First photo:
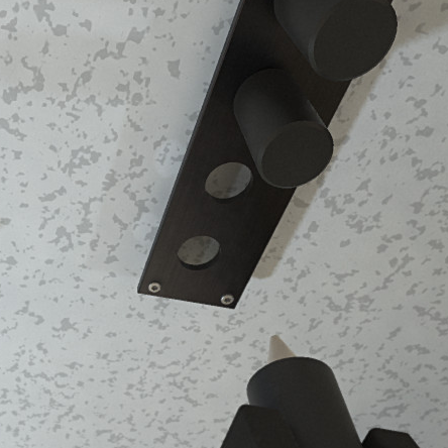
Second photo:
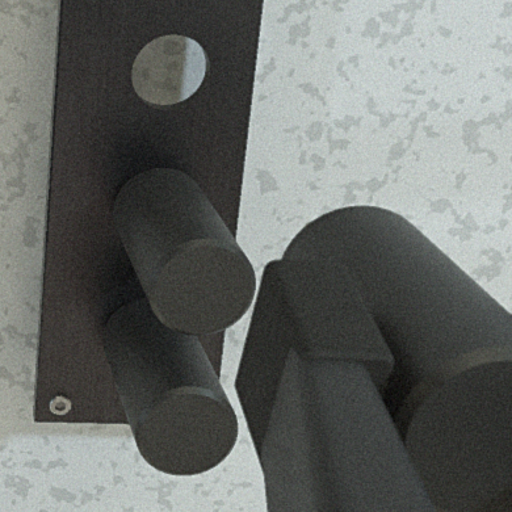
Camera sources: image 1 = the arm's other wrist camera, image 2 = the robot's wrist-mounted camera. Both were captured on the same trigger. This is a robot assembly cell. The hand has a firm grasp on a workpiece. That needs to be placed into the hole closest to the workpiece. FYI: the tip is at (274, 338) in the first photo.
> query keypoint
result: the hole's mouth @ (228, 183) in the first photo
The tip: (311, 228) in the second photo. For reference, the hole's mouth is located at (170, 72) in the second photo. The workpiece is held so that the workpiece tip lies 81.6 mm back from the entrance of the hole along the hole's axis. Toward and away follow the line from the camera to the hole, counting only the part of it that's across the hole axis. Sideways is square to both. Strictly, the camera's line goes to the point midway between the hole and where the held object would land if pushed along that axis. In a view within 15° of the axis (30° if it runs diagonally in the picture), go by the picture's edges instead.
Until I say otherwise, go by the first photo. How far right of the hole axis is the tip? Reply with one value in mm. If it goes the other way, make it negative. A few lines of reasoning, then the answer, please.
Tip at (274, 338), hole at (228, 183)
Gap along the axis ≈ 81.6 mm
Pushed straight in, it lands at (223, 181)
Its miss has a component of 4.6 px left
Scale that way ≈ 3.04 px/mm
Offset = 4.6 / 3.04 = 1.5 mm
Answer: -1.5
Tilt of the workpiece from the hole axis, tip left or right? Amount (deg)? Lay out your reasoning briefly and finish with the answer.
Tip at (274, 338)
30 mm back along its center line: (304, 430)
If it were straight, that would be at (304, 429)
The difference has a component of 0.7 px left
At about 4.81 px/mm, that's 0.7 / 4.81 = 0.1 mm
Its tail end leans asin(0.1 / 30) = 0° that way
Answer: 0°
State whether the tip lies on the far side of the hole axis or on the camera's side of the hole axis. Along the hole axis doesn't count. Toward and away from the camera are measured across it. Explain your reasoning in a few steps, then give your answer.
The first photo: tip at (274, 338), hole at (228, 183)
The second photo: tip at (311, 228), hole at (170, 72)
Let g be the gap along the axis, d the offset away from the first photo's camera, and s the offset to the right in the first photo
s ≈ -1.5 mm
In the first photo it looks 41.1 mm out along the axis: 0.52 g + 0.85 d + 0.01 s = 41.1
In the second photo it looks 29.7 mm out along the axis: 0.34 g - 0.94 d - 0.09 s = 29.7
Solving: g = 82.0 mm, d = -1.8 mm
Answer: camera's side
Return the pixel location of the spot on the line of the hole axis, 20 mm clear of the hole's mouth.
(239, 213)
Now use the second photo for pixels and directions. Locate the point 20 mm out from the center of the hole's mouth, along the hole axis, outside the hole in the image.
(193, 100)
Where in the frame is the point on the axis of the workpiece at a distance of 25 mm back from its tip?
(378, 305)
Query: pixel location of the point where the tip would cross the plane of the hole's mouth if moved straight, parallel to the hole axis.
(181, 75)
